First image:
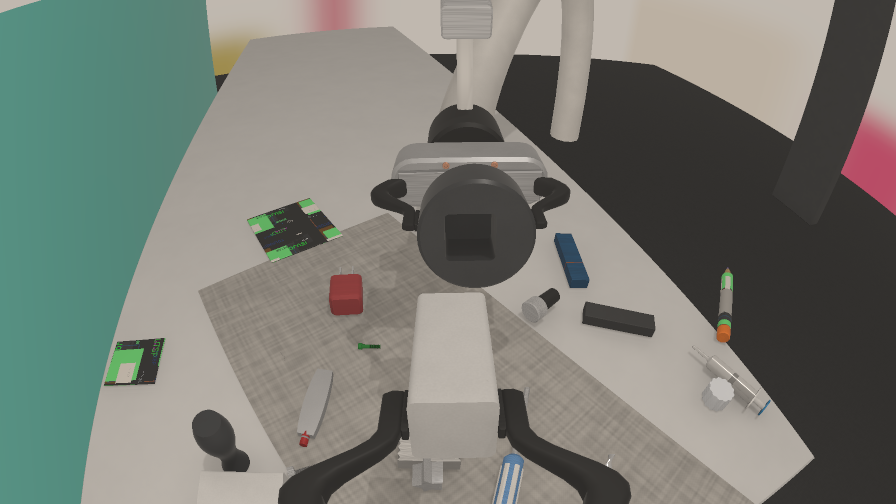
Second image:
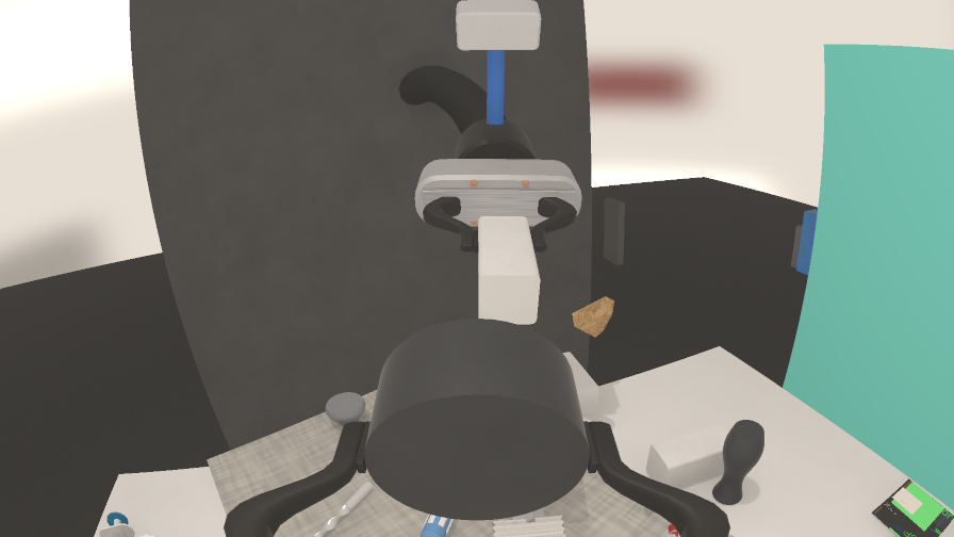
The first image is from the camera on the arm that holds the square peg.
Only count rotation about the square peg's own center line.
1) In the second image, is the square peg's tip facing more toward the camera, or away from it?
toward

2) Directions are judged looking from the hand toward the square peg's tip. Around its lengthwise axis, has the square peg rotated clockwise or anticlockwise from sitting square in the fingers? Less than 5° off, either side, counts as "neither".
neither
